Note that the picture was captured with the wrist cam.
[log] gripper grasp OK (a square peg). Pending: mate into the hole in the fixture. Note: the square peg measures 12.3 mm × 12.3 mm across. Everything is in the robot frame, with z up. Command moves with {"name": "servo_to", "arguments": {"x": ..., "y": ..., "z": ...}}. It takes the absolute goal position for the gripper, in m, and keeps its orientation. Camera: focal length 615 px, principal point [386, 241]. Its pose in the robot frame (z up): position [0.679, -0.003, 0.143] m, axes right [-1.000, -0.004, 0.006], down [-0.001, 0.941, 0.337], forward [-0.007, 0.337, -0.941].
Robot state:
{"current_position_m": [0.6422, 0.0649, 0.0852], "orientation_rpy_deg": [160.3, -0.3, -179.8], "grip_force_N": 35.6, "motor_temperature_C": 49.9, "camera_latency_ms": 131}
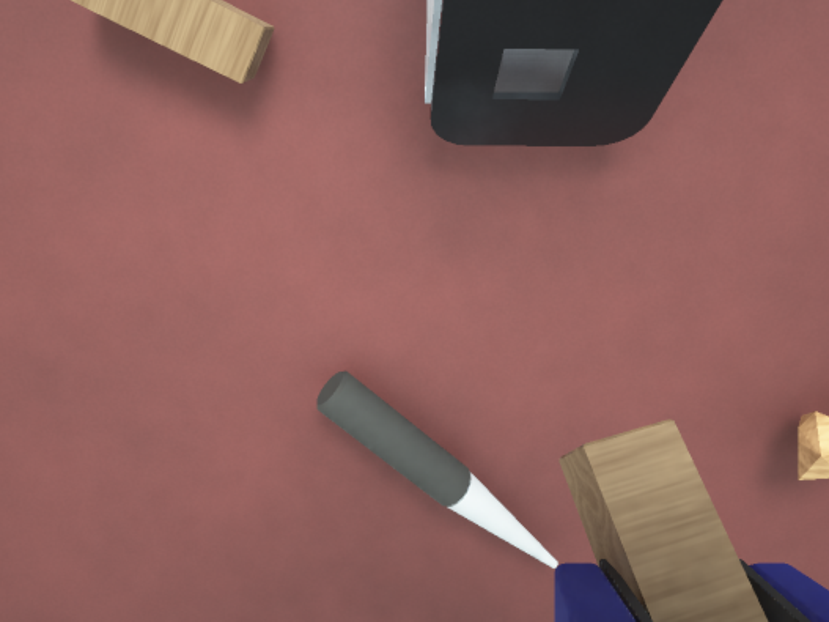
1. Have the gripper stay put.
{"name": "servo_to", "arguments": {"x": 0.6422, "y": 0.0649, "z": 0.0852}}
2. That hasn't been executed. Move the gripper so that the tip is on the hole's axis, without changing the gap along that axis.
{"name": "servo_to", "arguments": {"x": 0.6447, "y": 0.0668, "z": 0.0834}}
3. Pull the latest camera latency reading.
131 ms
